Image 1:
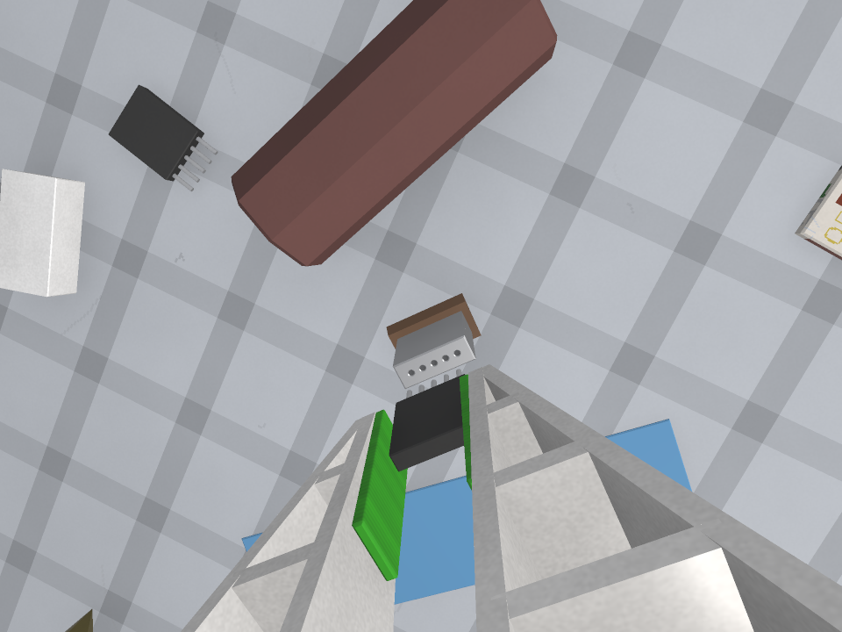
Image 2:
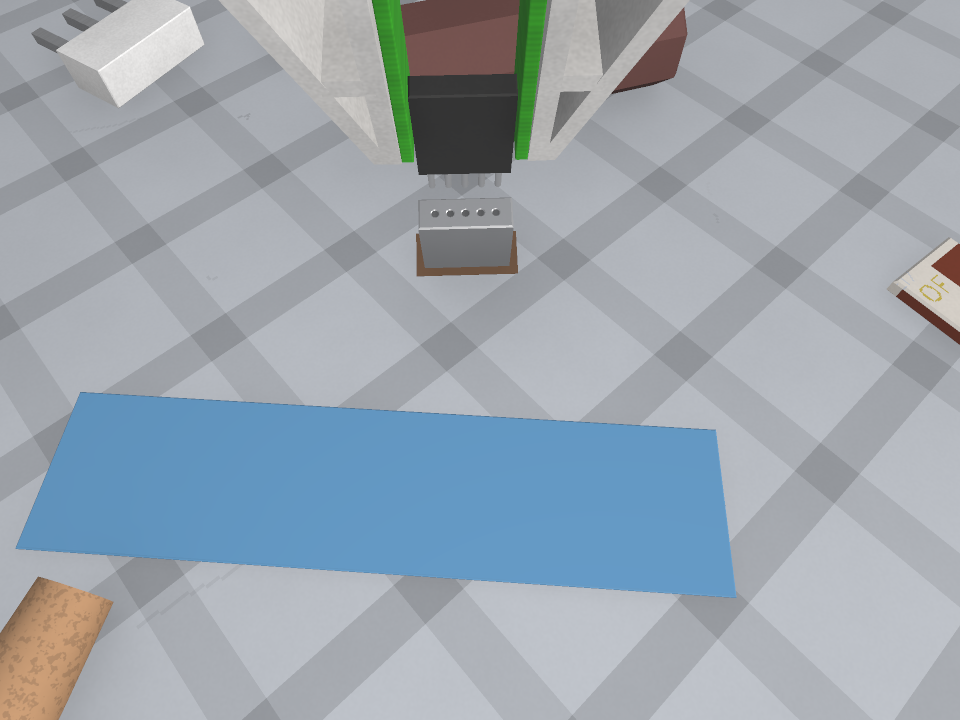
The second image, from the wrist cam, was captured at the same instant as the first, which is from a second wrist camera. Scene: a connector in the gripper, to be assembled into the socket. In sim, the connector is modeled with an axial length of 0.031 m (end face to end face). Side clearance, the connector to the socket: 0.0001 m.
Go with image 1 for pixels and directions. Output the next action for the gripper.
It's lined up and straight, so slide it straight in.
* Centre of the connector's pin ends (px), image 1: [433, 381]
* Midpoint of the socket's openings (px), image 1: [434, 363]
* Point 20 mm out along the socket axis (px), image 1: [433, 396]
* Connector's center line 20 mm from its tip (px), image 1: [433, 421]
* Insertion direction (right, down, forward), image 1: [0.03, -0.33, 0.94]
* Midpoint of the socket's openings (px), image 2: [465, 212]
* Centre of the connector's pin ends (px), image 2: [465, 184]
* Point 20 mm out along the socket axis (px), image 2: [464, 162]
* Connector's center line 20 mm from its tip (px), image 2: [463, 126]
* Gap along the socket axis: 11.7 mm
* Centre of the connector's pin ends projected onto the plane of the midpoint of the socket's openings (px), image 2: [465, 212]
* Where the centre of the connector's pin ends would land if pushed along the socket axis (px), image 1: [434, 363]
